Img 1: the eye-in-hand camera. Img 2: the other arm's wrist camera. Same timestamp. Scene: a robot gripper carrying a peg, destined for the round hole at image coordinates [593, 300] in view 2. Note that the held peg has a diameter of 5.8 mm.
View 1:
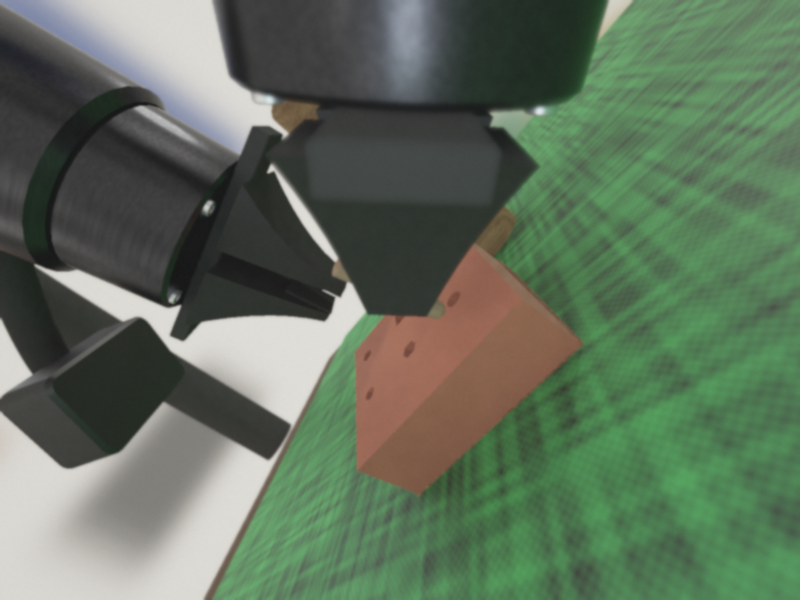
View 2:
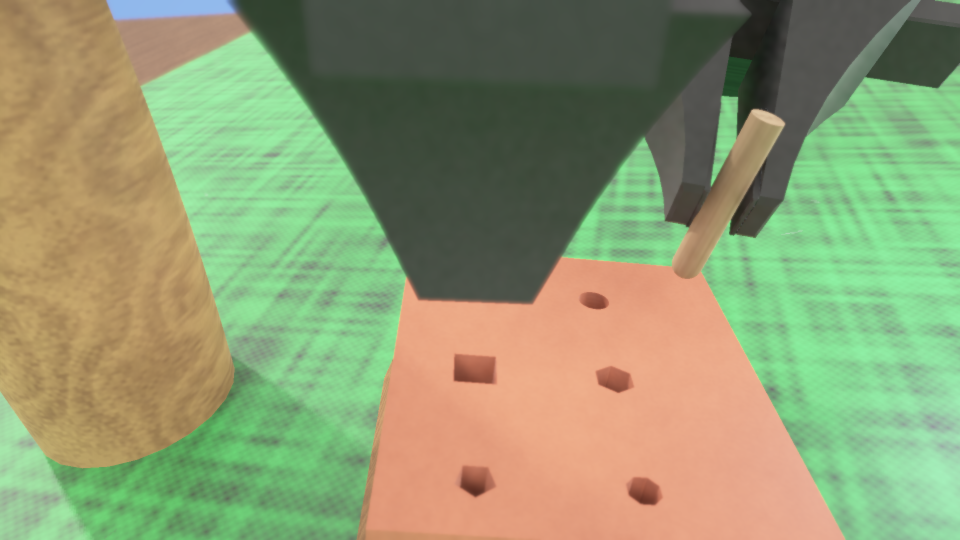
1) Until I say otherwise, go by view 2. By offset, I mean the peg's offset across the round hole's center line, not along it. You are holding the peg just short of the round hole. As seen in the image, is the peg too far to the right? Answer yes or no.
Yes
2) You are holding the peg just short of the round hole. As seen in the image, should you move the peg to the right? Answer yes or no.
No
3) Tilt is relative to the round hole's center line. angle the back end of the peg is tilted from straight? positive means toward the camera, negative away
+2°
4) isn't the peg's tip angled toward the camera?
no
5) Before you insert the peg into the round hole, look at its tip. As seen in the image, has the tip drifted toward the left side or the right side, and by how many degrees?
The left side, 10 degrees
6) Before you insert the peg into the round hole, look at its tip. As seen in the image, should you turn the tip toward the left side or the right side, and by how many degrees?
The right side, 10 degrees
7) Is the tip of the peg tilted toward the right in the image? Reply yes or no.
no
